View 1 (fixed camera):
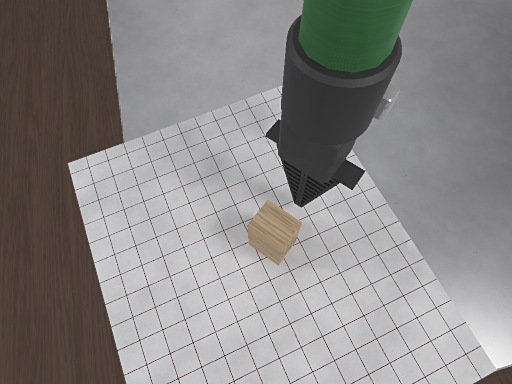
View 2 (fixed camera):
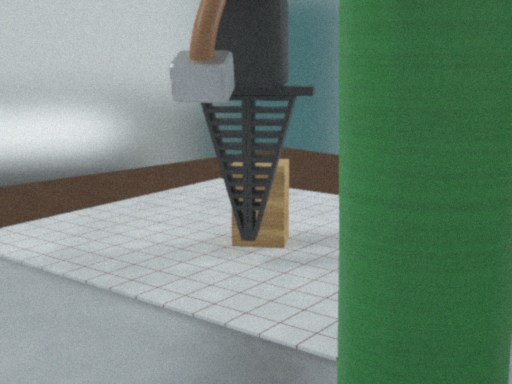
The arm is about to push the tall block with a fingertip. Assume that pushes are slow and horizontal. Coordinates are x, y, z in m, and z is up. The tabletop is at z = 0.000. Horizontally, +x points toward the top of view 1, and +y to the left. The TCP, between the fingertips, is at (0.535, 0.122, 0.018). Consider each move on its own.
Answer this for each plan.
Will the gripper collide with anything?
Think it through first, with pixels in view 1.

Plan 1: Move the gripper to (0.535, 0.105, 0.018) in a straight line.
Path of the gripper's tip: (301, 201) to (316, 201)
Height above the table: 0.018 m to 0.018 m
Nothing is in the way.
Answer: No

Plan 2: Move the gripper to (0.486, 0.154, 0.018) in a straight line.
Path of the gripper's tip: (301, 201) to (273, 242)
Height above the table: 0.018 m to 0.018 m
After 0.029 m, a finger hits the tall block at (285, 211).
Answer: Yes
